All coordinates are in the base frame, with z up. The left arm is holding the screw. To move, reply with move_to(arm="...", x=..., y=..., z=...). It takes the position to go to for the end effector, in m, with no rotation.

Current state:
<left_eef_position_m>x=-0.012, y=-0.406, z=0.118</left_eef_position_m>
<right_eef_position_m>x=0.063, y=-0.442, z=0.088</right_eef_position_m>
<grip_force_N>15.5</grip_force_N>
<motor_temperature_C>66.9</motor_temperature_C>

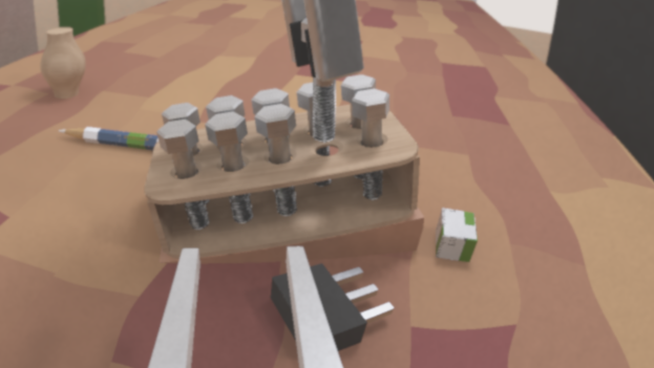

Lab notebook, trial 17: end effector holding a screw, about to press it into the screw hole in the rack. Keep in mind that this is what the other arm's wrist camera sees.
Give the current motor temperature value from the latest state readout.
66.9 C
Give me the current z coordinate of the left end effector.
0.118 m
